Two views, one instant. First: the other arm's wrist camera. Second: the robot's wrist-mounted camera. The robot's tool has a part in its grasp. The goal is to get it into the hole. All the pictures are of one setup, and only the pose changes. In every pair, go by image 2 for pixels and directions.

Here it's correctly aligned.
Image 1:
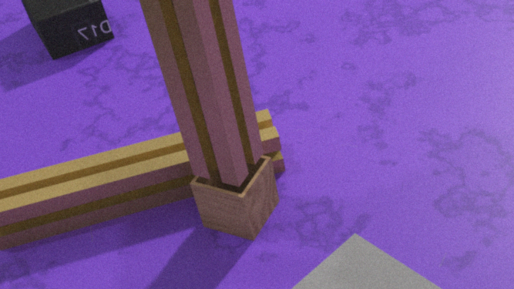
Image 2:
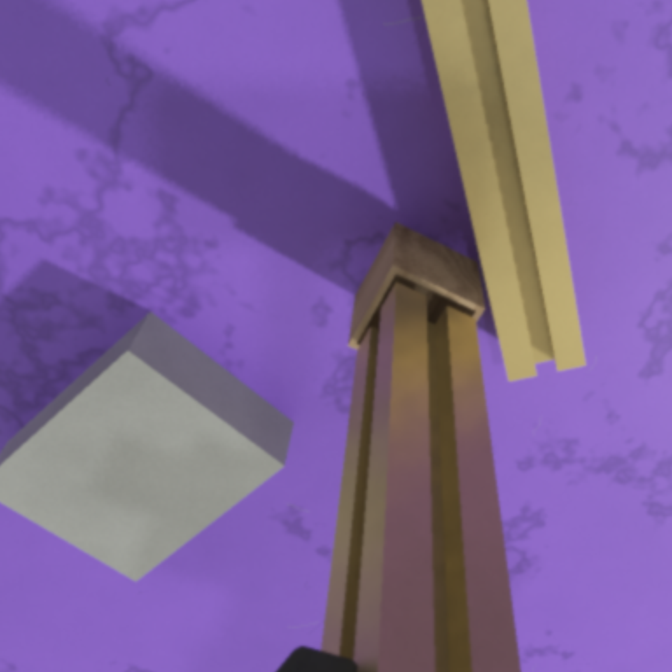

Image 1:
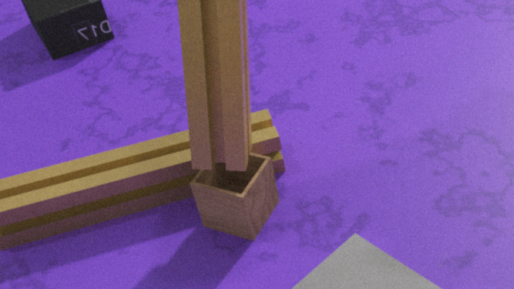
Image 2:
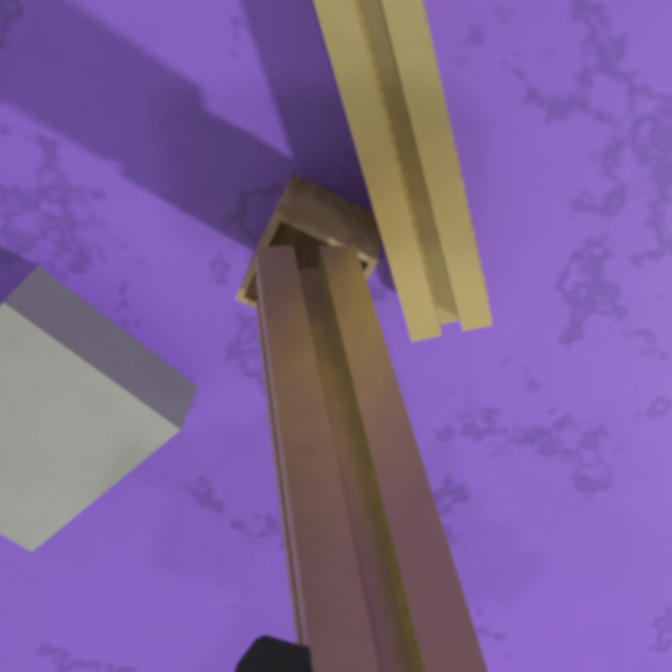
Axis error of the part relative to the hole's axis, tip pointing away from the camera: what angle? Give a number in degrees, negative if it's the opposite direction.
-3.7

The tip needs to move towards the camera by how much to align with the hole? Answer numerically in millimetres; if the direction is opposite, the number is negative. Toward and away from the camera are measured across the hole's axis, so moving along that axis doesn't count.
-2

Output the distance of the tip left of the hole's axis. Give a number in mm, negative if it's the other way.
0
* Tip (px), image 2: (305, 286)
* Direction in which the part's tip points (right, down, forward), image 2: [-0.30, -0.61, 0.73]

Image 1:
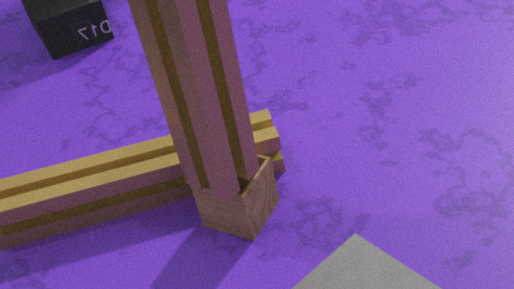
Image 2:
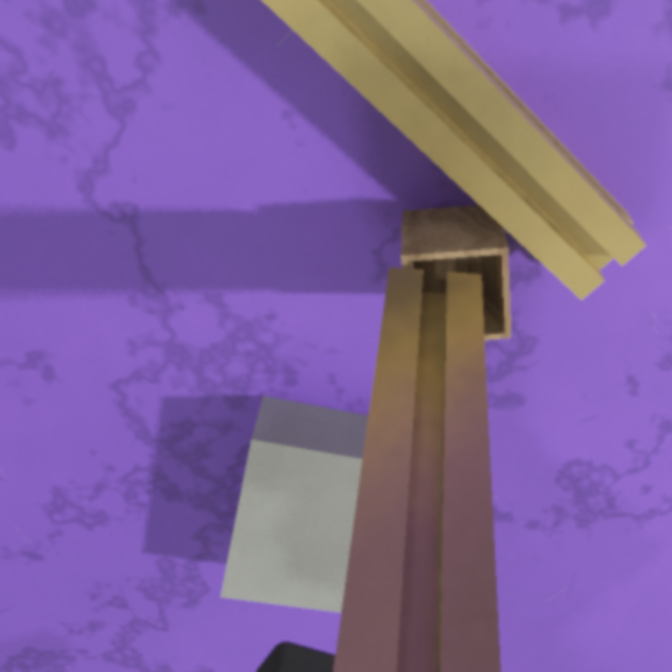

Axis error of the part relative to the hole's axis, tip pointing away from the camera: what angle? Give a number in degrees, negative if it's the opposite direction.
-2.9

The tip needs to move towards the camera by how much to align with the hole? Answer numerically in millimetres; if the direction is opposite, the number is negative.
1

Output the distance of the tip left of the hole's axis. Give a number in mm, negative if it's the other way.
6
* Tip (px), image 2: (432, 309)
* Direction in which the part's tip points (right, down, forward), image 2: [-0.05, -0.58, 0.81]

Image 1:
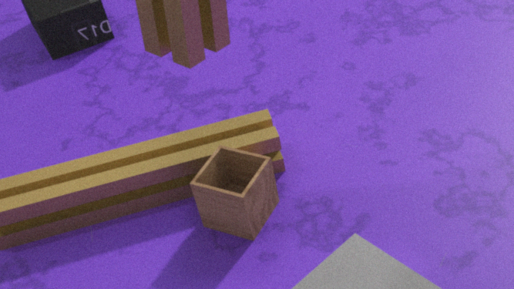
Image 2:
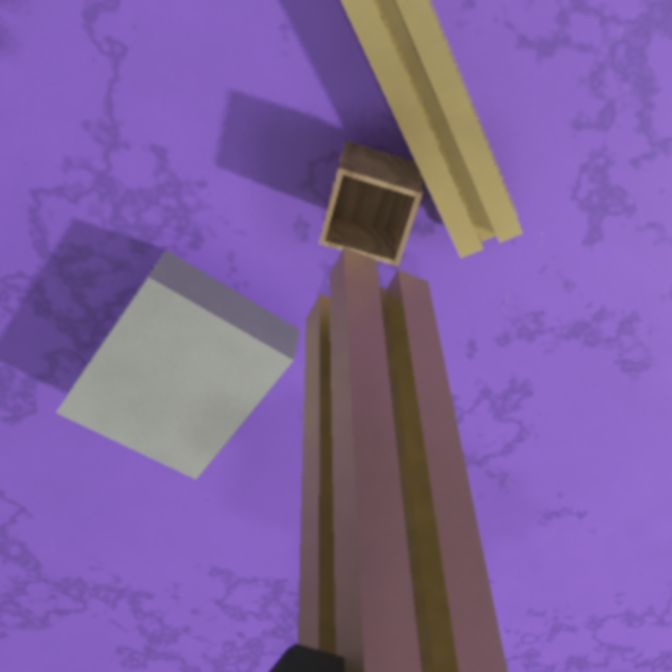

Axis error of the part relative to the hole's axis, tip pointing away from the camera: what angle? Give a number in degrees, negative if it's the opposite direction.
-4.0

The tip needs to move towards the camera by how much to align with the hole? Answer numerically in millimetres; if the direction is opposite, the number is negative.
-5

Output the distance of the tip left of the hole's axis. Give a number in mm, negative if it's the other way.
-1
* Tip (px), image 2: (366, 300)
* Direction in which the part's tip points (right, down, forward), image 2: [-0.18, -0.59, 0.79]
